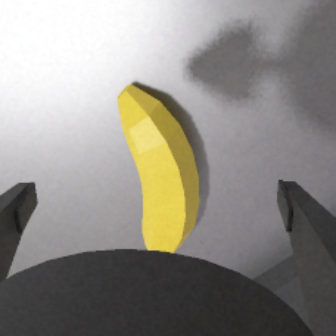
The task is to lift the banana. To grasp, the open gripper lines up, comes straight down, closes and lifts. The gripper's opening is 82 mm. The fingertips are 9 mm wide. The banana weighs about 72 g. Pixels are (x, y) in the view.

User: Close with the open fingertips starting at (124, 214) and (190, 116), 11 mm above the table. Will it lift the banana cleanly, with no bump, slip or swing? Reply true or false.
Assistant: true
